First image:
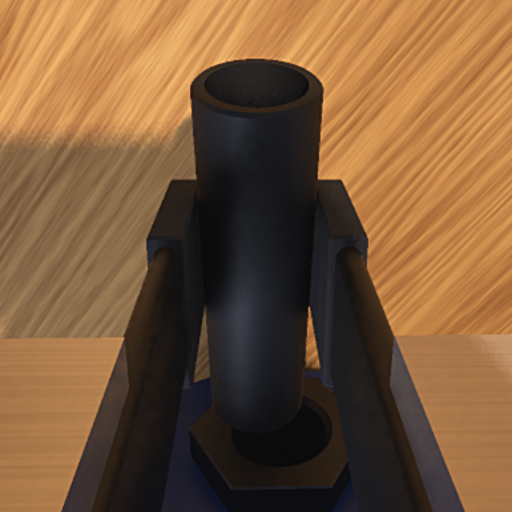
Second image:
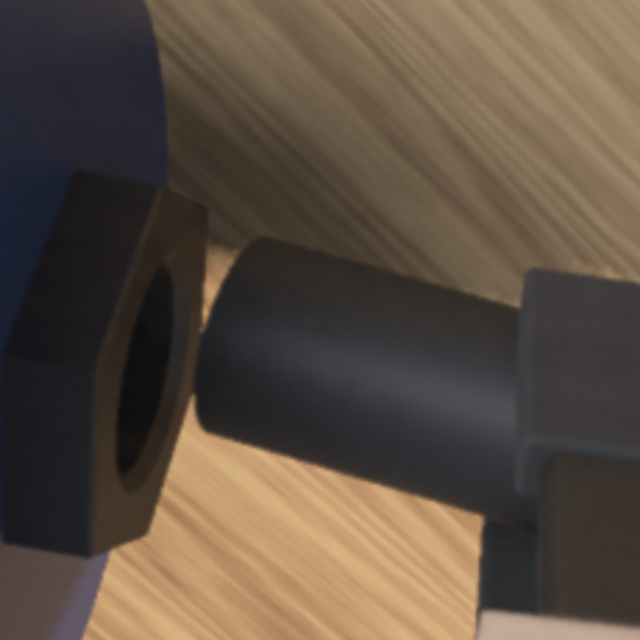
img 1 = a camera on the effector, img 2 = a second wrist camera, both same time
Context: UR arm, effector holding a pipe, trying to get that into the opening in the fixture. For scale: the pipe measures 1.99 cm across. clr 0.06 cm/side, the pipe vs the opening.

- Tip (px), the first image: [257, 394]
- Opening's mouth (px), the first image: [278, 426]
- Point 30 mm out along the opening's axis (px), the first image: [279, 312]
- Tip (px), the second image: [241, 335]
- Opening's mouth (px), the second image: [155, 372]
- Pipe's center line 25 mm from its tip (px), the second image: [485, 407]
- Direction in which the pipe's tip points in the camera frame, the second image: [-0.95, -0.27, 0.14]
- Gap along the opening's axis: 7.6 mm
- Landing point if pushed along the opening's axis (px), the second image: [163, 321]
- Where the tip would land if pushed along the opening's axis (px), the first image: [257, 421]
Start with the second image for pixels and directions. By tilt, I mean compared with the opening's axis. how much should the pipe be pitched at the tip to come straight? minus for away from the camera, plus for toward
+8.9°
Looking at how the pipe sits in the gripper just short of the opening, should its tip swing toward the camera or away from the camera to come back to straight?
Its tip should swing 8.9° toward the camera.
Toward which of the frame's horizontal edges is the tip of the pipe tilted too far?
Toward the top edge
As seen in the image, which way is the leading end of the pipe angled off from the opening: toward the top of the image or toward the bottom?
top
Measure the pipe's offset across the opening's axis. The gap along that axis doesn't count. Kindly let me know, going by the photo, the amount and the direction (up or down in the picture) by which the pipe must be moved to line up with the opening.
Down, 4.9 mm
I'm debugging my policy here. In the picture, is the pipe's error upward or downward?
Upward
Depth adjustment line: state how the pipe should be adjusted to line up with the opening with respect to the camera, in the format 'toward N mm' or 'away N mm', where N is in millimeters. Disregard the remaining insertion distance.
away 0.9 mm
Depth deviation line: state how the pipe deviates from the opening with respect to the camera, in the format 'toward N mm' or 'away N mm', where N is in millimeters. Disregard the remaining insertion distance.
toward 0.9 mm
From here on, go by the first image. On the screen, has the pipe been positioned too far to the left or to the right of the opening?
It has been positioned too far to the left.
